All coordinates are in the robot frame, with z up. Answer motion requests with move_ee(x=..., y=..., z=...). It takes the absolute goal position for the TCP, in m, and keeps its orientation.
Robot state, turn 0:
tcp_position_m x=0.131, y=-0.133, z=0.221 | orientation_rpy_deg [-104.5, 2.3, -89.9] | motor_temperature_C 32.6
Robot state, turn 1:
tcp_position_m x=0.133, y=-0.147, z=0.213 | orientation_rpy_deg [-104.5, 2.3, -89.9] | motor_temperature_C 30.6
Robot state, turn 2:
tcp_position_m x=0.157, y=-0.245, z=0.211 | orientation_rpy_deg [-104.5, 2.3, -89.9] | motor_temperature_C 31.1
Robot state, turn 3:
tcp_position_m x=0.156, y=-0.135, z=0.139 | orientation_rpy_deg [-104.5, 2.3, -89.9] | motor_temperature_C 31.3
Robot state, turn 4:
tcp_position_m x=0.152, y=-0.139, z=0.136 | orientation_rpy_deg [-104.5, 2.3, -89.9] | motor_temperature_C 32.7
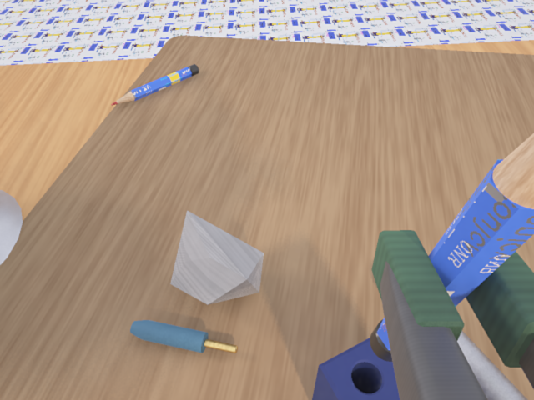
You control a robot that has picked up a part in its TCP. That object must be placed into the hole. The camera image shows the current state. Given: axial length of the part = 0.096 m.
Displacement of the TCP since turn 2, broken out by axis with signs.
x=-0.005, y=0.106, z=-0.075
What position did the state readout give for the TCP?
x=0.152, y=-0.139, z=0.136
